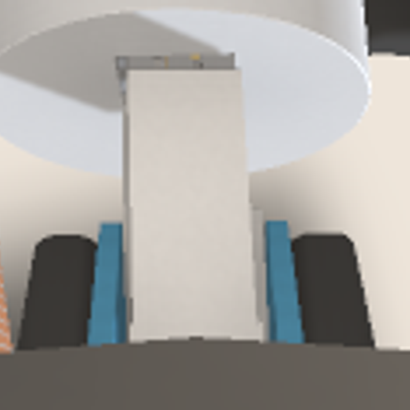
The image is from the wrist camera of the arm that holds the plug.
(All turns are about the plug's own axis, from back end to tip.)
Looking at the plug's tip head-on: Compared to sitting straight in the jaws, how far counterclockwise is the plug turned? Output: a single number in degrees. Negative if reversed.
5.2

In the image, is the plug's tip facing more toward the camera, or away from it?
Away

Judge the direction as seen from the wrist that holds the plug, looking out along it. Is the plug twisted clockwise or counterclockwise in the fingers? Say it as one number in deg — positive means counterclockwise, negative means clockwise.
-5.2

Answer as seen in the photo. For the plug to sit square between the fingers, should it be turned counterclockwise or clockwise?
Counterclockwise

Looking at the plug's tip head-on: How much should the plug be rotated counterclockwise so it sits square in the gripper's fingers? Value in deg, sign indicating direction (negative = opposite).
-5.2
